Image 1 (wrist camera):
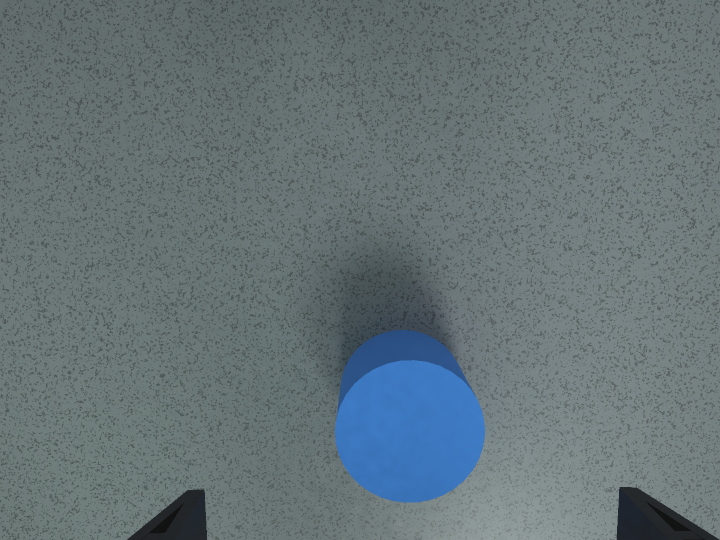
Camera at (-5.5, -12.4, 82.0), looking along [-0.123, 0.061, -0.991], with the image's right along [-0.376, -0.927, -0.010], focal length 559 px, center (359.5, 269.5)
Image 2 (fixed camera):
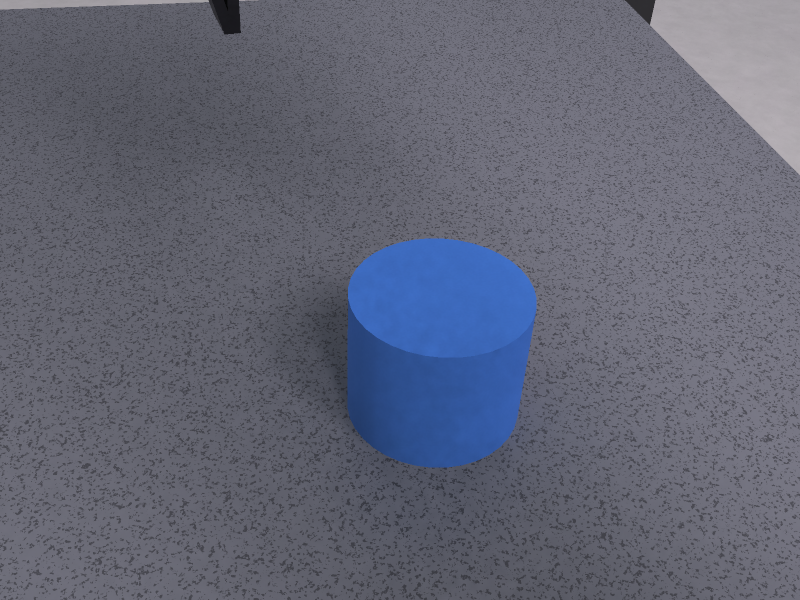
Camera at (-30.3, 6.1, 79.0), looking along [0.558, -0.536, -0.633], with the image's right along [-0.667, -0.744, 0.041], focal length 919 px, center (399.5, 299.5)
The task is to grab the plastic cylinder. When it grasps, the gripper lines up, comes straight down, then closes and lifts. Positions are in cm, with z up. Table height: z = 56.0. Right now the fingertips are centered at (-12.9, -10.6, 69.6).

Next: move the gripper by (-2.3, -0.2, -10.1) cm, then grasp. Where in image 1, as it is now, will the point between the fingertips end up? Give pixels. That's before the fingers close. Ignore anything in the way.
(415, 423)

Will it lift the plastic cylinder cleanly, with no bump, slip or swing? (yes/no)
yes
